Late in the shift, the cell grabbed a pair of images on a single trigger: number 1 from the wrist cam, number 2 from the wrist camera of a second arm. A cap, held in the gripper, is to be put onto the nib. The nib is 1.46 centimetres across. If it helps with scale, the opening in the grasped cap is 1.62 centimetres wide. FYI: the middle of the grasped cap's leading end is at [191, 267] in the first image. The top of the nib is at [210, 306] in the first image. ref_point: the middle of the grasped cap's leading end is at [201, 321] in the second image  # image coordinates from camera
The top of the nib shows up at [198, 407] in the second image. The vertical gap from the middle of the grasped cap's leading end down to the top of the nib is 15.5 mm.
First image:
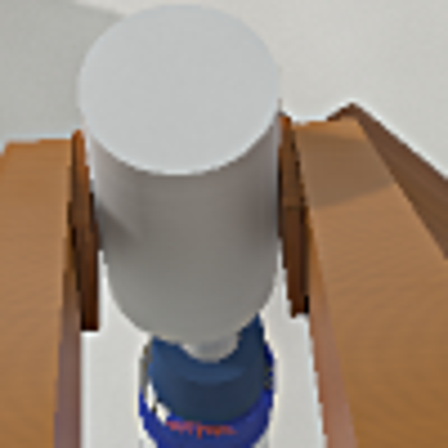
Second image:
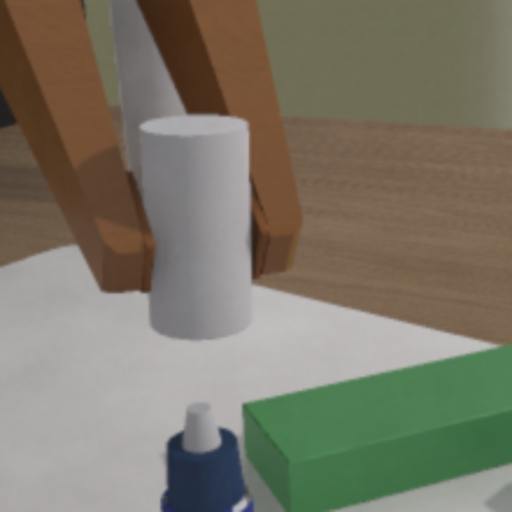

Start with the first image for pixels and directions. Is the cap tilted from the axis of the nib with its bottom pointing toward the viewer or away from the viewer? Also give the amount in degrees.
0°

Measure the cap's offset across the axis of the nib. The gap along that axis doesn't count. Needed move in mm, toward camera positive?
-3.1 mm

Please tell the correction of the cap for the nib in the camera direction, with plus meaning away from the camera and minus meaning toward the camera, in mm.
+3.1 mm

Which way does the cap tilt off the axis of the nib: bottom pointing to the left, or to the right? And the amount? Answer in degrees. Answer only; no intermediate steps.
right, 3°
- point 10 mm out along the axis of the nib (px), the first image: [212, 266]
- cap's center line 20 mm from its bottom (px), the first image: [185, 175]
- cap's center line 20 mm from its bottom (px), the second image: [197, 215]
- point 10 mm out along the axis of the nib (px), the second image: [194, 357]
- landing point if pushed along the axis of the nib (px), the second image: [208, 398]
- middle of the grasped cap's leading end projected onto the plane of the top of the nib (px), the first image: [189, 329]
